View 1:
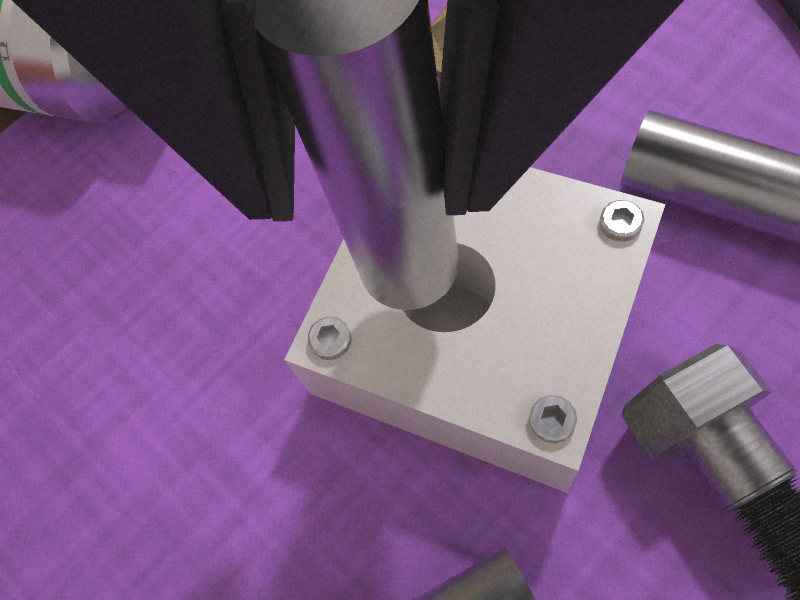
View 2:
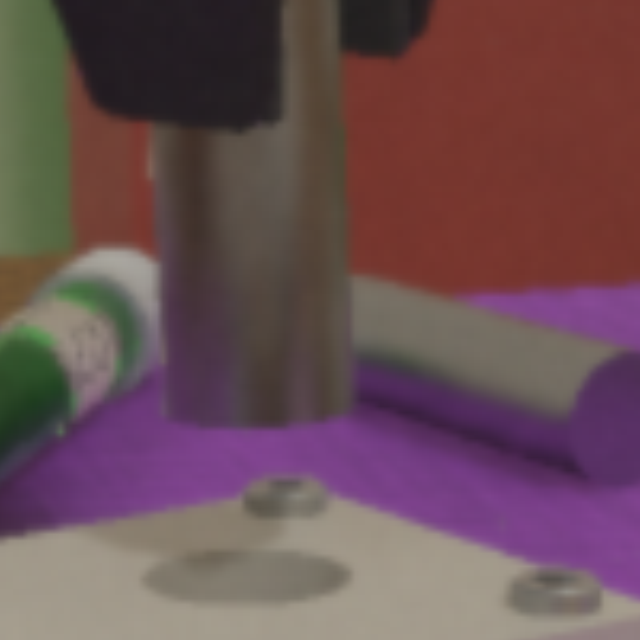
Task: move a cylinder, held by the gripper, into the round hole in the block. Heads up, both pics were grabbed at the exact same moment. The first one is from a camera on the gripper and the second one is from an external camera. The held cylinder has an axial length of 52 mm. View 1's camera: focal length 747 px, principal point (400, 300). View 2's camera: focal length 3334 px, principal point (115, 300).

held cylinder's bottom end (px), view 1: (408, 263)
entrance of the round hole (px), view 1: (445, 286)
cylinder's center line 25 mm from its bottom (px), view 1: (383, 169)
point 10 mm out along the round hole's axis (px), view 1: (441, 256)
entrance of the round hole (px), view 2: (246, 576)
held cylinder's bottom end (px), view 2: (259, 409)
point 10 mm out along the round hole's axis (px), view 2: (243, 444)
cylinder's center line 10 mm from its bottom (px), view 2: (253, 276)
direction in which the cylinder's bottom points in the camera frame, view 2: [0.05, 0.98, 0.17]
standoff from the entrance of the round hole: 1.16 cm
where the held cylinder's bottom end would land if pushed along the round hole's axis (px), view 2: (262, 559)
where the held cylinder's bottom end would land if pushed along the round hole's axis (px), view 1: (416, 296)
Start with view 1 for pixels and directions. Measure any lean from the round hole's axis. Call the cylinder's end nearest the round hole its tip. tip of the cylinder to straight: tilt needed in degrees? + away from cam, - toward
-1.8°
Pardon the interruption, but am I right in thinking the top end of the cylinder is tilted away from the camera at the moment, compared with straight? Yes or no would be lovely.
No
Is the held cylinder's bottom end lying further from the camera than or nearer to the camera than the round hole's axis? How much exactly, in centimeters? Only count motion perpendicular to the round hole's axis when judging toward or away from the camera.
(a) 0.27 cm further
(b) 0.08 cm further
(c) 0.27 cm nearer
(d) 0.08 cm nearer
d
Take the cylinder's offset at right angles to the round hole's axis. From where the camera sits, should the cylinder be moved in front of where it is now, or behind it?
behind
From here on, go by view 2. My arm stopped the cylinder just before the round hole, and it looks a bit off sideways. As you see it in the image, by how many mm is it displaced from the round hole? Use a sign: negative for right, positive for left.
-1.2 mm
